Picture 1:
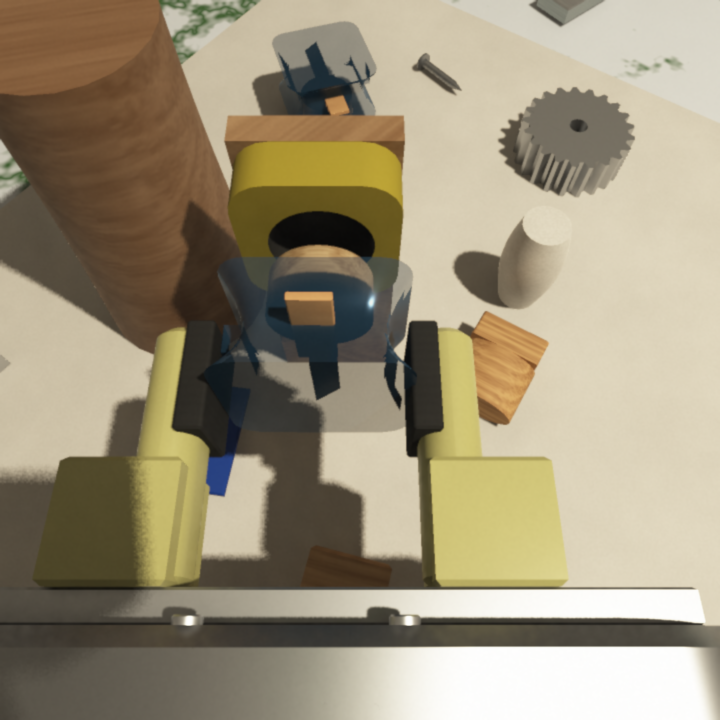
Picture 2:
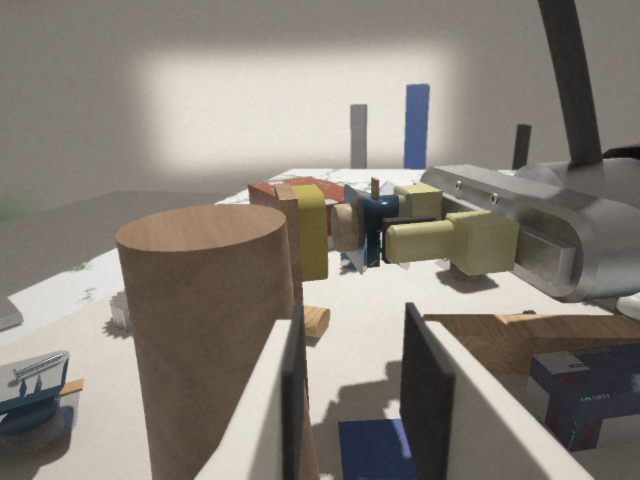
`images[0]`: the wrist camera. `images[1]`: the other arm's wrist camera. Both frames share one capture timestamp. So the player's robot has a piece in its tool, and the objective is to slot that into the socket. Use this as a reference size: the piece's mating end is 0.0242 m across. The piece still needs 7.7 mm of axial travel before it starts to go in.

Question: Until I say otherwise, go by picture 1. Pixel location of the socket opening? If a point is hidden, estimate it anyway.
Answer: (321, 246)
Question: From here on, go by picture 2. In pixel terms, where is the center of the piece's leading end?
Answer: (335, 228)
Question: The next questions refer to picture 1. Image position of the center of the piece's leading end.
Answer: (321, 275)
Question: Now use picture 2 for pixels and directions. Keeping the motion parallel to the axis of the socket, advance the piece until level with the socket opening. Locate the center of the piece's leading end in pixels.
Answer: (320, 230)
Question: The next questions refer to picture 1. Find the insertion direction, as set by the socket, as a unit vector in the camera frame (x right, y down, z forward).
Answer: [0.00, -0.90, 0.43]
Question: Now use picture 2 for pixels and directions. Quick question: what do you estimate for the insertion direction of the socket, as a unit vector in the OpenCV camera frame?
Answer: [-0.98, 0.09, -0.15]
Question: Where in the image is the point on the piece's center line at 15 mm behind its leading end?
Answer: (364, 226)
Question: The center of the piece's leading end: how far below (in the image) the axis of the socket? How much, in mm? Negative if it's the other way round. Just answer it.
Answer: +0.6
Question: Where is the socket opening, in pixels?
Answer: (320, 229)
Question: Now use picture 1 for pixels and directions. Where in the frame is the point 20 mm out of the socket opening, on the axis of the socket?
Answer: (318, 319)
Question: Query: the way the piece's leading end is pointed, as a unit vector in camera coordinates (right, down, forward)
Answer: [0.00, -0.90, 0.43]
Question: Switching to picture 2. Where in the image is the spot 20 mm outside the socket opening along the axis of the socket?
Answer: (359, 225)
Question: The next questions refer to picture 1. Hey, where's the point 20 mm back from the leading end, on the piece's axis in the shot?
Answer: (318, 352)
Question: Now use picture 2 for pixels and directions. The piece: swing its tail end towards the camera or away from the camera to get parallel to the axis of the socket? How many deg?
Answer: 0 degrees
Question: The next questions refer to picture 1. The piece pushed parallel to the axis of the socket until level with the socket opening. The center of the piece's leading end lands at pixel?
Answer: (322, 248)
